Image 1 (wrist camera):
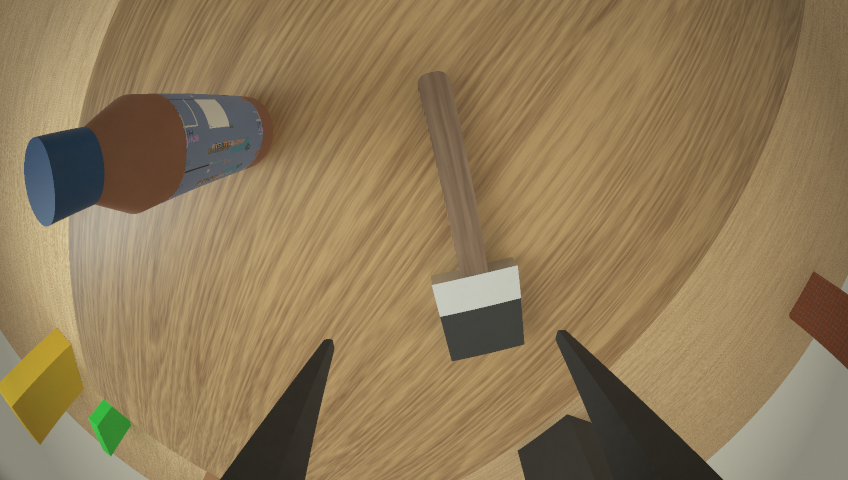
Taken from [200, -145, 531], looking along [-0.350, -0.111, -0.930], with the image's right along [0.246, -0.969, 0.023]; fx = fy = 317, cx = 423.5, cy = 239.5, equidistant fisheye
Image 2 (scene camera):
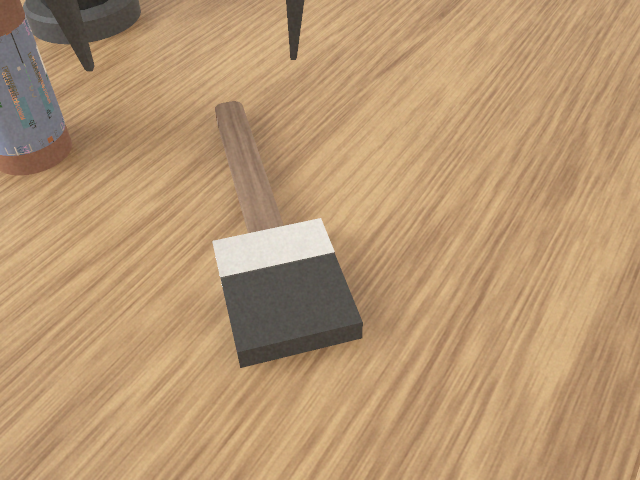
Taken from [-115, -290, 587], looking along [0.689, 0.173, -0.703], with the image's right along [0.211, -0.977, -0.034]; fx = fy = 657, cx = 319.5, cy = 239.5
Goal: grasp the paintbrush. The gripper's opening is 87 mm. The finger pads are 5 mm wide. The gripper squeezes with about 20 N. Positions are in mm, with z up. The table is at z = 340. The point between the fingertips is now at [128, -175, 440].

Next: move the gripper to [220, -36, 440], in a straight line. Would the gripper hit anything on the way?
Yes

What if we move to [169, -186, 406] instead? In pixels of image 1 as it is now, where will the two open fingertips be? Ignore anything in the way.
[390, 222] and [583, 219]

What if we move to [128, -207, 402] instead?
[415, 307] and [579, 298]

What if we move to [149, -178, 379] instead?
[371, 237] and [535, 233]

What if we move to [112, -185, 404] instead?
[366, 326] and [536, 319]

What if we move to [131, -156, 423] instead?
[301, 301] and [509, 297]

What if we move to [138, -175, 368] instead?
[364, 247] and [516, 243]

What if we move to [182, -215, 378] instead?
[457, 193] and [607, 195]

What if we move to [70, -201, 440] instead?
[378, 435] and [547, 422]
